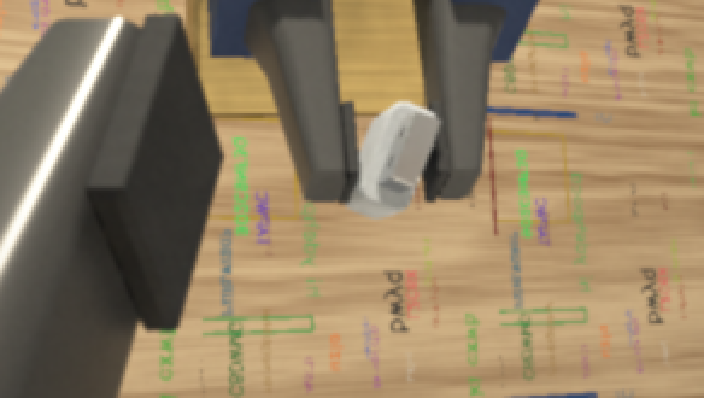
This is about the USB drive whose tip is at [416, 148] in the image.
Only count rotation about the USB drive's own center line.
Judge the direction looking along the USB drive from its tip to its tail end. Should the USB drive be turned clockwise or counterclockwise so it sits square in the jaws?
counterclockwise

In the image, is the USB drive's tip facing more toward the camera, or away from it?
toward
